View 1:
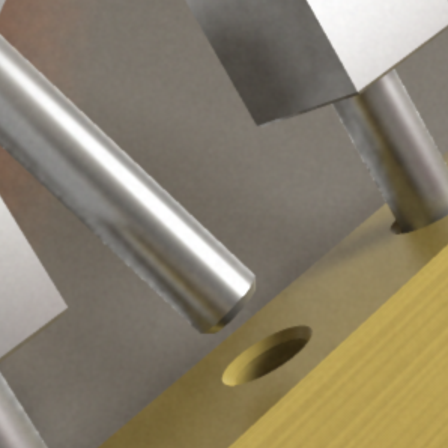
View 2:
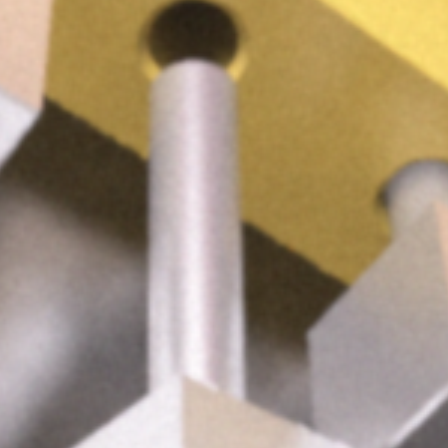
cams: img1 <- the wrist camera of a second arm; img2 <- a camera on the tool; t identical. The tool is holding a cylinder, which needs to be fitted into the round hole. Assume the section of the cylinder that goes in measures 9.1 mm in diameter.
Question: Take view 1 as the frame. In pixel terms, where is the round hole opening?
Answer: [266, 354]

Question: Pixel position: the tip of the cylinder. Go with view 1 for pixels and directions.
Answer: [234, 310]

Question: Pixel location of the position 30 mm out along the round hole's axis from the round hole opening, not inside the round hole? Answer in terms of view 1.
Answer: [135, 130]

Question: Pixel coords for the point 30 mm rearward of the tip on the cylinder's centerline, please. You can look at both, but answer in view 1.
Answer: [43, 130]

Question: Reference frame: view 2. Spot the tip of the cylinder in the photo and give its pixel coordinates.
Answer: [193, 85]

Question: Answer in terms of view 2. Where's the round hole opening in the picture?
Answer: [193, 46]

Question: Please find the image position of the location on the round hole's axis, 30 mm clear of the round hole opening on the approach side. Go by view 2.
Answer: [193, 211]

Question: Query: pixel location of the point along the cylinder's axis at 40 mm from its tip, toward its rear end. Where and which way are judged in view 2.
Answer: [197, 415]

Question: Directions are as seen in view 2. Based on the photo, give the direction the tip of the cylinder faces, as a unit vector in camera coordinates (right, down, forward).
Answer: [-0.01, -0.91, 0.42]

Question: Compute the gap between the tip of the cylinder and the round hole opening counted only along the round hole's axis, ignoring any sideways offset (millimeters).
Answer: 6.4 mm

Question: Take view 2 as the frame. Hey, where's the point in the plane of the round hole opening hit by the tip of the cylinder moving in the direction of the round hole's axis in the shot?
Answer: [193, 53]

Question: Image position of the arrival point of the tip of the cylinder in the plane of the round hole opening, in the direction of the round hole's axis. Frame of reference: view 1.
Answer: [261, 357]

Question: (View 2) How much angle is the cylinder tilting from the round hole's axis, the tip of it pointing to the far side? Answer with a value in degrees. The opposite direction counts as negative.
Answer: -17

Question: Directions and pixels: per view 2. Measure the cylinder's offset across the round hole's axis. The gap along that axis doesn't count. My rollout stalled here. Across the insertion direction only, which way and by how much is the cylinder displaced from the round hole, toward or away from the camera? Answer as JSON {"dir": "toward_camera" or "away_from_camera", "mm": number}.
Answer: {"dir": "away_from_camera", "mm": 0.7}

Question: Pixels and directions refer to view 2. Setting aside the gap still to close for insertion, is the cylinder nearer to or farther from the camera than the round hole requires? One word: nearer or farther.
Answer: farther

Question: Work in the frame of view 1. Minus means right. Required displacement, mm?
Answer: -0.7 mm

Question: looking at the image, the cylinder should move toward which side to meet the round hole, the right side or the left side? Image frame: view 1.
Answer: the right side
